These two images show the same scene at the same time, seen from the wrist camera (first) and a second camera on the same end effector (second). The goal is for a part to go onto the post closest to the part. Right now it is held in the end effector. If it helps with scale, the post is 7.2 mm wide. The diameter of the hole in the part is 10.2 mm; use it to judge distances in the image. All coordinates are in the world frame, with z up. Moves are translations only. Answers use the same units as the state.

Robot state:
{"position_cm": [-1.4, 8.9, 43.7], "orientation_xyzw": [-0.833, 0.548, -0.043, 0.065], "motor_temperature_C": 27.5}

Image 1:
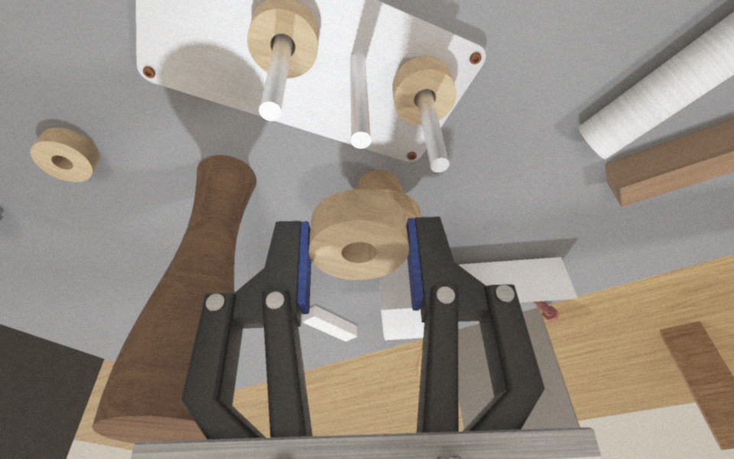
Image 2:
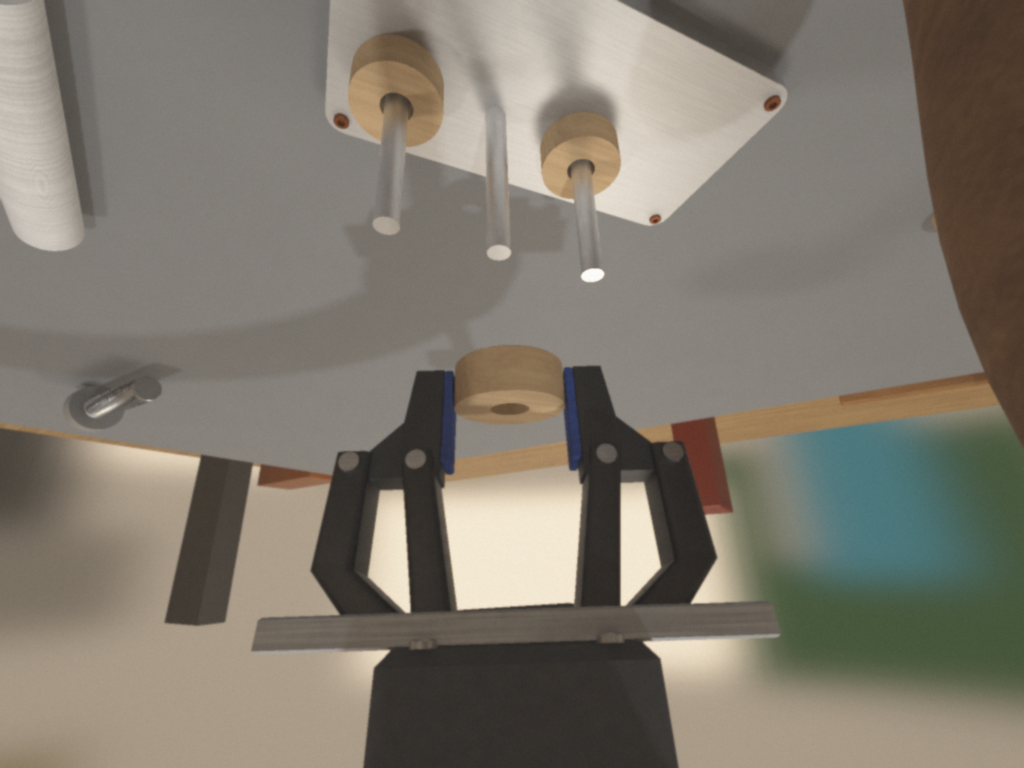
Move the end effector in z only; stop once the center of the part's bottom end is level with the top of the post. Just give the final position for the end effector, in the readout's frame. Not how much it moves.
[-1.4, 8.9, 39.9]
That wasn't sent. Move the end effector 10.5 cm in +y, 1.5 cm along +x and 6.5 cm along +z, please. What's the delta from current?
[1.5, 10.5, 6.5]
